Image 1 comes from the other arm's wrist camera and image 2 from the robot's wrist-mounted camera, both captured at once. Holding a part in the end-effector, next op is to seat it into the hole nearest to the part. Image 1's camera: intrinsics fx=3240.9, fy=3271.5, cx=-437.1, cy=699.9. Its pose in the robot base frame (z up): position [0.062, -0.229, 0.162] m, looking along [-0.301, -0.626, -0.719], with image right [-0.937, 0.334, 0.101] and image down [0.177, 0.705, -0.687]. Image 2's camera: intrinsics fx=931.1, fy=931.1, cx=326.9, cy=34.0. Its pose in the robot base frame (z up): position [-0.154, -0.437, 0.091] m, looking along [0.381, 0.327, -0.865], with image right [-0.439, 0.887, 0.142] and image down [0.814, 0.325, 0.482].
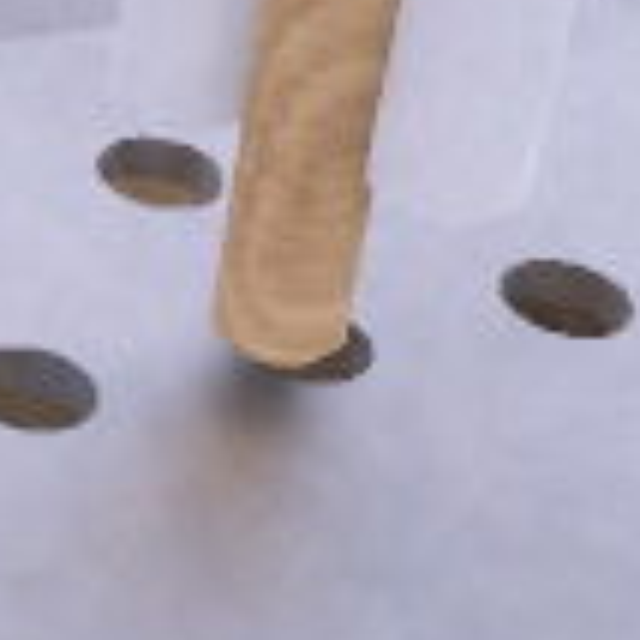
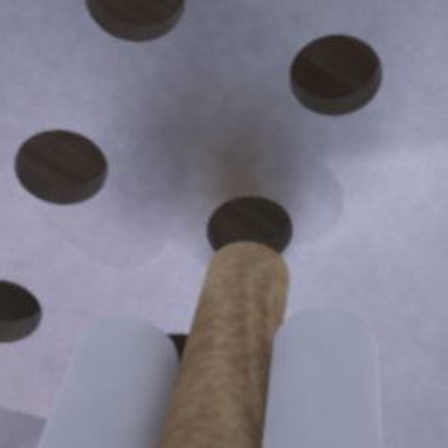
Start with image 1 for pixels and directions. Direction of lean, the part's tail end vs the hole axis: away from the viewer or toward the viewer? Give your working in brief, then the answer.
Tip at [276, 341]
20 mm back along its center line: [315, 111]
If it were straight, that would be at [333, 129]
The difference has a component of 16.0 px away from the viewer
At about 6.67 px/mm, that's 16.0 / 6.67 = 2.4 mm
Its tail end leans asin(2.4 / 20) = 7° that way, so its tip points toward the viewer
=> away
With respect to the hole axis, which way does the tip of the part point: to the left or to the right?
right
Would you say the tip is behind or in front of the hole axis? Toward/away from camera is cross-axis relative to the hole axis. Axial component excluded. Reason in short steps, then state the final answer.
Image 1: tip at [276, 341], hole at [304, 342]
Image 2: tip at [249, 270], hole at [249, 230]
Let g be the gap along the axis, d the offset away from image 1's camera, and s the offset to the right in image 1
s ≈ -2.2 mm
In image 1 it looks -0.5 mm out along the axis: 0.83 g + 0.55 d = -0.5
In image 2 it looks 5.0 mm out along the axis: 0.63 g - 0.69 d - 0.36 s = 5.0
Solving: g = 2.1 mm, d = -4.1 mm
=> in front
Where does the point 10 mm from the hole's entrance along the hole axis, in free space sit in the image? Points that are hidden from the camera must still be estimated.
[333, 240]
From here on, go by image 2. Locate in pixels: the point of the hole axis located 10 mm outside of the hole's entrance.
[250, 283]
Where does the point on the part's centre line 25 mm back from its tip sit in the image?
[218, 415]
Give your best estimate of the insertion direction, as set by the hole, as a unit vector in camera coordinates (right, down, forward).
[-0.08, -0.46, 0.89]
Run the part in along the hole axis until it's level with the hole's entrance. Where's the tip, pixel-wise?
[249, 258]
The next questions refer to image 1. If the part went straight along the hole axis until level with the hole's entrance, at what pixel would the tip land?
[270, 363]
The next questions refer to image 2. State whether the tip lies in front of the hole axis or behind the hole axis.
behind
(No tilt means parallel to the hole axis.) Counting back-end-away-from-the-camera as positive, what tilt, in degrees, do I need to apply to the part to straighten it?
4 degrees
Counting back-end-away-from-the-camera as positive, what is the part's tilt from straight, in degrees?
-4 degrees
